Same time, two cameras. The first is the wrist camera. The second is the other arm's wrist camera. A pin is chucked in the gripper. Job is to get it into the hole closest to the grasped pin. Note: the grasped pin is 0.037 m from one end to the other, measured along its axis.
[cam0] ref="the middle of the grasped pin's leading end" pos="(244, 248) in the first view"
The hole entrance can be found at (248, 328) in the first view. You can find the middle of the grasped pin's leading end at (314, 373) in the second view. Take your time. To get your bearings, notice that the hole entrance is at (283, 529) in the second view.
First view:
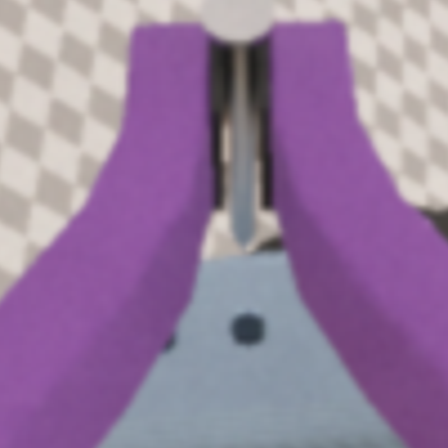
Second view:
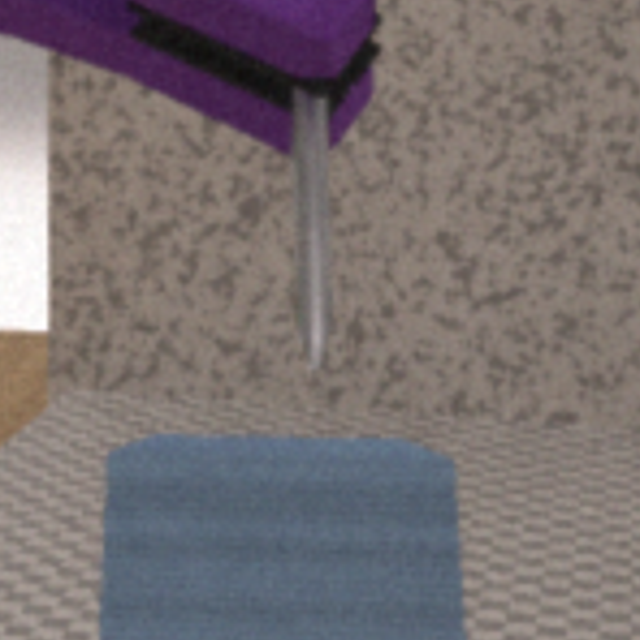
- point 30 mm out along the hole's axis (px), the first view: (244, 160)
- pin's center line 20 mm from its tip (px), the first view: (241, 128)
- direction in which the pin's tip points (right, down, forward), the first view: [0.00, 0.55, 0.84]
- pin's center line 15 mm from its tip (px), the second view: (310, 185)
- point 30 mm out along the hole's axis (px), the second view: (279, 140)
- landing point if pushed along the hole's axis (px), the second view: (318, 530)
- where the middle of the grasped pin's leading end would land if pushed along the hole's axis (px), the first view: (245, 306)
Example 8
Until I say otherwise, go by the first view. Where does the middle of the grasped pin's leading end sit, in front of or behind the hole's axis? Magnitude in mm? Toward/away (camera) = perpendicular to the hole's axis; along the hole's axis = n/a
behind, 2 mm
